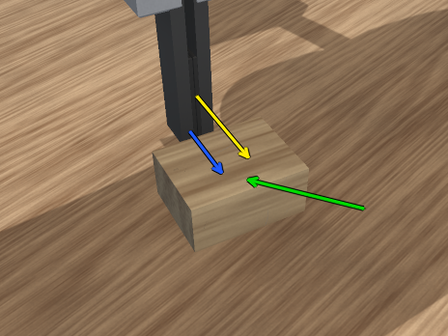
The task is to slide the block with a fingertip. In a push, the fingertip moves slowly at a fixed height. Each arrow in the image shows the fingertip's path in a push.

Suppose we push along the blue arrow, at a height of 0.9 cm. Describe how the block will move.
It slides along with almost no turn.
